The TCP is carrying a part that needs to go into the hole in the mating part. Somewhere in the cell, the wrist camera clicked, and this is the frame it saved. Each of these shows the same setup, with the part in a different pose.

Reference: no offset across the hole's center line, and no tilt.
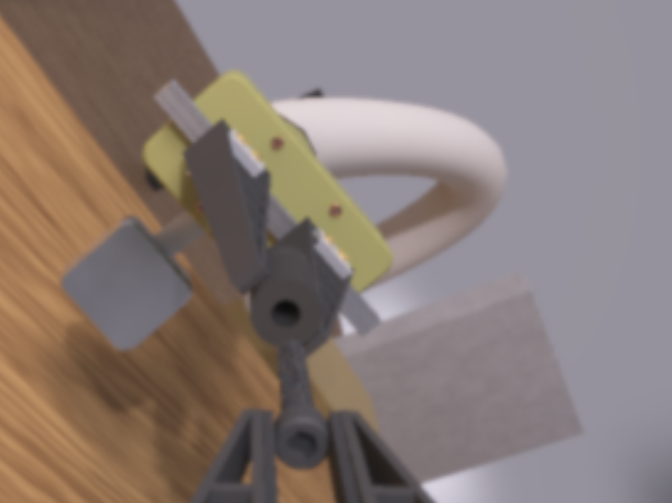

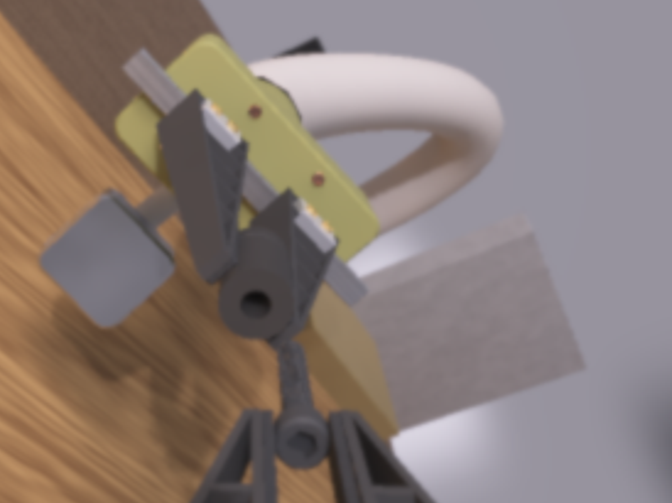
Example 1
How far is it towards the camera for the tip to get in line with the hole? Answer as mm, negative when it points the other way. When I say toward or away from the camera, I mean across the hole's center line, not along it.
5.6

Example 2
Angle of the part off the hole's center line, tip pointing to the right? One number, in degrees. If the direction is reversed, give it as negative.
0

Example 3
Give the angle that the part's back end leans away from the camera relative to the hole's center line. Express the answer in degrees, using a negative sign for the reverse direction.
-4

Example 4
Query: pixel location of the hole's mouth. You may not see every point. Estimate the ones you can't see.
x=256, y=304

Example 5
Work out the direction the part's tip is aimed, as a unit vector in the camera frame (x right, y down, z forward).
[0.02, -0.15, 0.99]

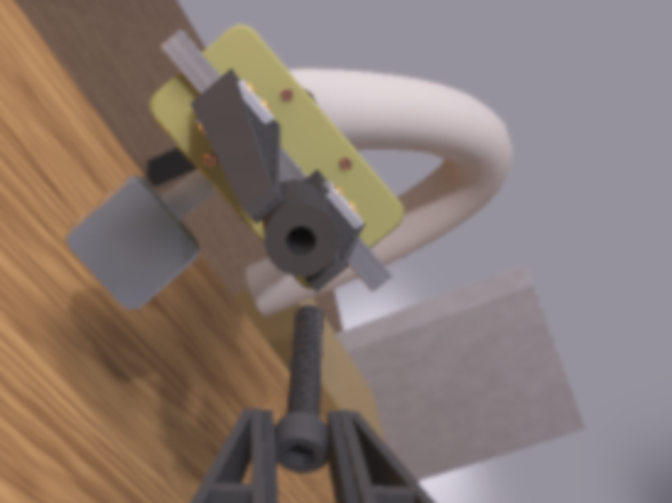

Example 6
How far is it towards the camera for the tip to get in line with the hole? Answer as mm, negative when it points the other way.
9.1

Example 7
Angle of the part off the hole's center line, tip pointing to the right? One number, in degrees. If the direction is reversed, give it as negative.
10

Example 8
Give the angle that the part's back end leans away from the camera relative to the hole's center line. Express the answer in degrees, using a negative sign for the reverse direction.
16

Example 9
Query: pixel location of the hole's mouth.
x=301, y=240

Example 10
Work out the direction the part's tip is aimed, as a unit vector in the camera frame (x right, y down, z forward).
[0.13, -0.44, 0.89]

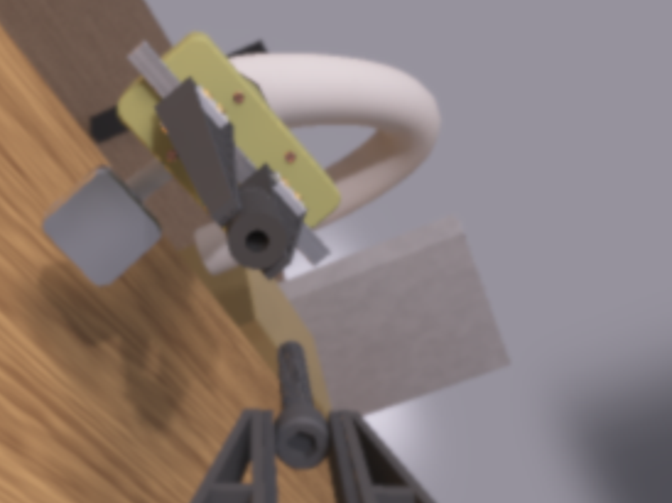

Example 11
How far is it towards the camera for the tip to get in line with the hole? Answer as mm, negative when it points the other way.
3.1

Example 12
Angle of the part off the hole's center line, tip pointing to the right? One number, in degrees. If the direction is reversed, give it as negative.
3

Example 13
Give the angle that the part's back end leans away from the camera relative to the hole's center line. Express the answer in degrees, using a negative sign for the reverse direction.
-5

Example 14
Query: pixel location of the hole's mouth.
x=257, y=241

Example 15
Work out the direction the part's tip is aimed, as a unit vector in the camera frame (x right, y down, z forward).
[0.02, -0.15, 0.99]

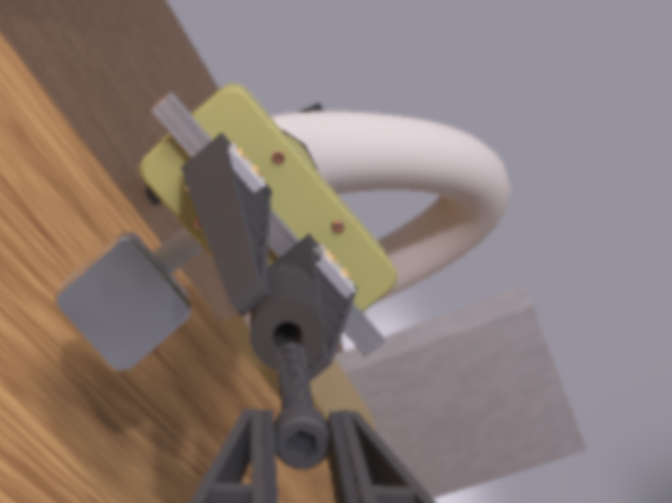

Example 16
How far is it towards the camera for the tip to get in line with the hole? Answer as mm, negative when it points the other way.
-1.3

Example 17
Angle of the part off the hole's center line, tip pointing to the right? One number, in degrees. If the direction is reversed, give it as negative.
0

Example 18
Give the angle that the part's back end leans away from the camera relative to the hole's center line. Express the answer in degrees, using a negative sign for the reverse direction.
0

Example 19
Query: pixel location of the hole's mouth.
x=287, y=336

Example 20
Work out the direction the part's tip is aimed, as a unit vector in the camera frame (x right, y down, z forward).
[0.02, -0.14, 0.99]
